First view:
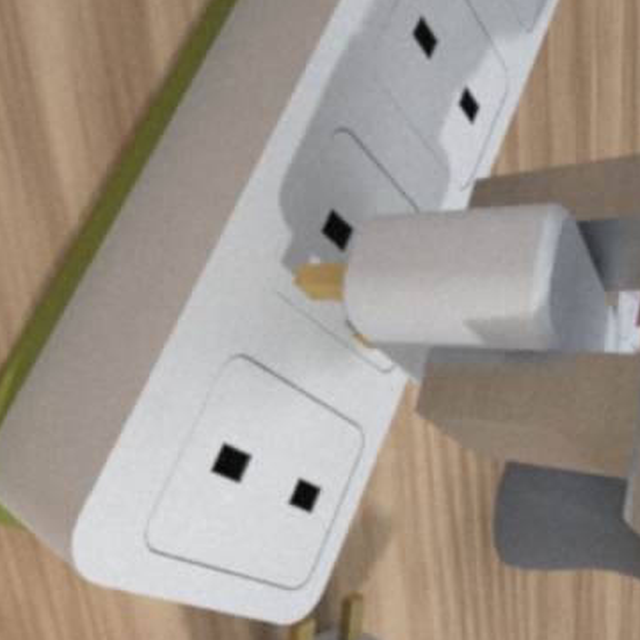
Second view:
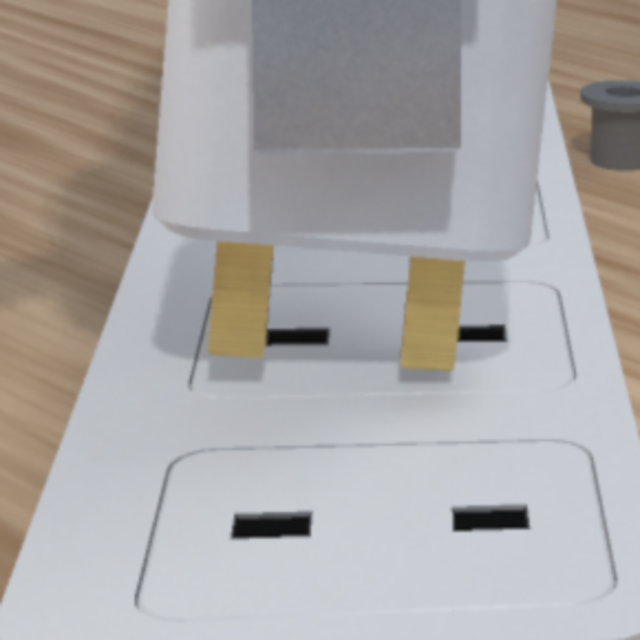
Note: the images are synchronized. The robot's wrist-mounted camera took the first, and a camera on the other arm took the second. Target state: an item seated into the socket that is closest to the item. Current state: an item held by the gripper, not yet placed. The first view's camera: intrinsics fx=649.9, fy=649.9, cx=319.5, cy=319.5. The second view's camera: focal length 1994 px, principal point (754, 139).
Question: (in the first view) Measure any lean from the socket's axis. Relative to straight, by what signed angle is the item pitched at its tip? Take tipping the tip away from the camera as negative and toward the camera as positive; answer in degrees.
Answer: +8.2°
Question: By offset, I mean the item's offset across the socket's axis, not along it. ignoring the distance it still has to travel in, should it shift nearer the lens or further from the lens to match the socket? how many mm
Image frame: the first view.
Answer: further from the lens, 11.9 mm
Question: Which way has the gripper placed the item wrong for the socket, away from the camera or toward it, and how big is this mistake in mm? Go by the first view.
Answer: Toward the camera, 11.9 mm.
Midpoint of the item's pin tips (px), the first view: (333, 309)
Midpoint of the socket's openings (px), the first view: (367, 258)
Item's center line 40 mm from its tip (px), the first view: (539, 318)
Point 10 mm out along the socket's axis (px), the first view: (405, 261)
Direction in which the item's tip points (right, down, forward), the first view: [-0.80, -0.04, 0.59]
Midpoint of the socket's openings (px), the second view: (386, 335)
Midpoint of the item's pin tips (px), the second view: (332, 360)
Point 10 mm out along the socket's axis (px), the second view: (386, 260)
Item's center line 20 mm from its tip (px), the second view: (347, 194)
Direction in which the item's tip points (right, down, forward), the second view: [-0.12, 0.98, 0.15]
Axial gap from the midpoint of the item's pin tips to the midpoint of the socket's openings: 3.2 mm
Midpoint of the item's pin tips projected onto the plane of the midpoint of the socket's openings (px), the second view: (332, 385)
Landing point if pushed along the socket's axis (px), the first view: (322, 308)
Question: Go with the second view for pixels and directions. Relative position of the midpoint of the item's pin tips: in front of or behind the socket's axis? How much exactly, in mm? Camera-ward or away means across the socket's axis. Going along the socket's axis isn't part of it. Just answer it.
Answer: In front, 14.9 mm
